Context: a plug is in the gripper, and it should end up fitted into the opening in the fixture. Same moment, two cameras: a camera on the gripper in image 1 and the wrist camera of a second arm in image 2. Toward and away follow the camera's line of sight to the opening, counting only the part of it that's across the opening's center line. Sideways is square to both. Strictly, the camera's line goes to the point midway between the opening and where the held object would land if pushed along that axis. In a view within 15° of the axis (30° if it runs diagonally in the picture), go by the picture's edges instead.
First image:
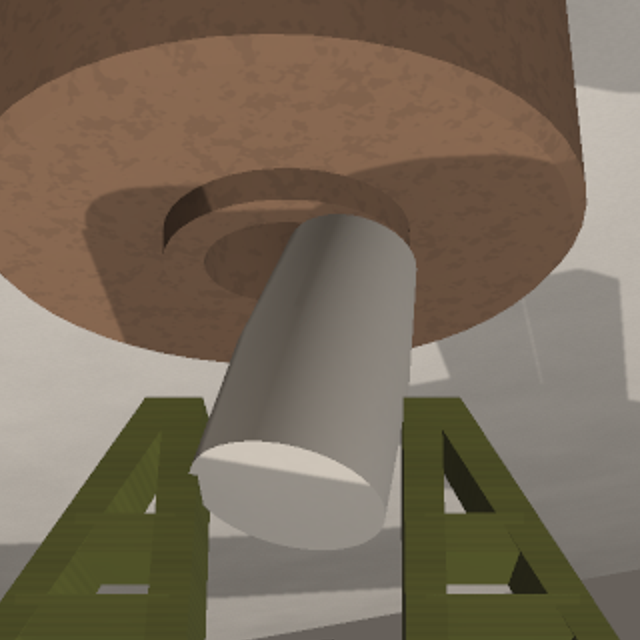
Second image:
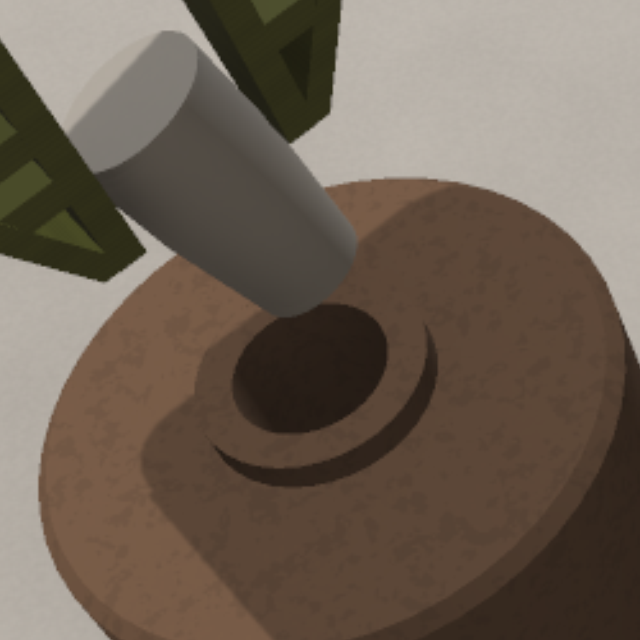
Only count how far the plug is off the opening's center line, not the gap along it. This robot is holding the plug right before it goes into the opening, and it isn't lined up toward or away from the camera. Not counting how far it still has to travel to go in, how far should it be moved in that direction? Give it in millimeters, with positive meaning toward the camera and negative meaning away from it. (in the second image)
+7.2 mm

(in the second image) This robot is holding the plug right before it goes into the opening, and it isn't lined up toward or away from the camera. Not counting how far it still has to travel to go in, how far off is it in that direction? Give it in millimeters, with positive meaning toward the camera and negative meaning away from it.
-7.2 mm

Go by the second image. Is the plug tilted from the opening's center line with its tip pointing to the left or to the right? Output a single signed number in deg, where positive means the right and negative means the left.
15

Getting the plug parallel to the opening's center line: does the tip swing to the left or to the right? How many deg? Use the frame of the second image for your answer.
15° left

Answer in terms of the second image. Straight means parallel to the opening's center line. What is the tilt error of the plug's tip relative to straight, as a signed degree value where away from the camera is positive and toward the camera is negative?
-10°

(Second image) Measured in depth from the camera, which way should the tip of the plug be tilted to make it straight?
Away from the camera

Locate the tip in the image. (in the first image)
(352, 259)

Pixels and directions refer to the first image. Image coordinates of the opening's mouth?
(287, 264)

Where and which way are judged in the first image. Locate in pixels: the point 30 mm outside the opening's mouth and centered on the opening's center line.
(290, 617)

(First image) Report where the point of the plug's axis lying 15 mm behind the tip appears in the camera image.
(309, 414)

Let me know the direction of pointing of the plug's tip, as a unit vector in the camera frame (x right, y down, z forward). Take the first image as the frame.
[0.20, -0.81, 0.55]

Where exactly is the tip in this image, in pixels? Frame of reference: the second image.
(308, 267)

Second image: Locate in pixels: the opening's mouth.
(309, 367)

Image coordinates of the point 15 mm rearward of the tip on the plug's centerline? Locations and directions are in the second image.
(189, 158)

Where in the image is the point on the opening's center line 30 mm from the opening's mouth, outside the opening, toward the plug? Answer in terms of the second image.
(160, 119)

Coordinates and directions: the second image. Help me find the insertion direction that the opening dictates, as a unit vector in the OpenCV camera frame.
[0.19, 0.52, 0.83]

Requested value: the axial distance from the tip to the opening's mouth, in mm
3.2

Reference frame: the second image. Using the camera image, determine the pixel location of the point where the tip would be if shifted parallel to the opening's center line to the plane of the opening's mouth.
(322, 291)

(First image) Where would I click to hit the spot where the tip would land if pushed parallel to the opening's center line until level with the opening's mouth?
(351, 224)

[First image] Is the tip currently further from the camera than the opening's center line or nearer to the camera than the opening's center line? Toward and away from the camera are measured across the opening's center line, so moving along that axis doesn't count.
Nearer

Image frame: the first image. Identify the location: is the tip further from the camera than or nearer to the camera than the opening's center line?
Nearer
